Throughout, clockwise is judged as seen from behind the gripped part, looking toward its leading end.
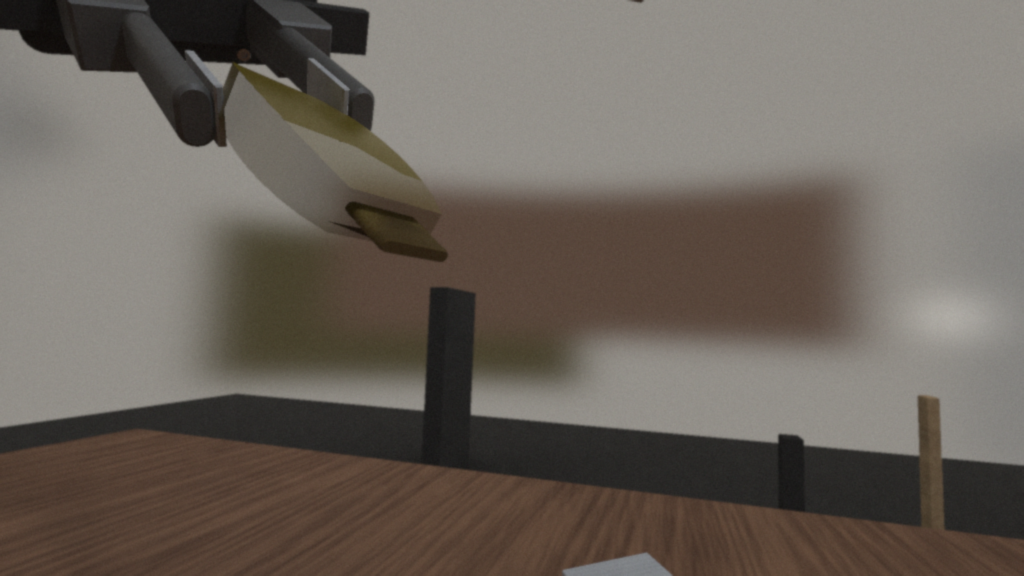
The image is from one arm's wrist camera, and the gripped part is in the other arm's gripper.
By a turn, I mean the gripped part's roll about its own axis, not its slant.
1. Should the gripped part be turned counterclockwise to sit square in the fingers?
no

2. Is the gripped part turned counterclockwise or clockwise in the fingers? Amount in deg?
22 degrees counterclockwise
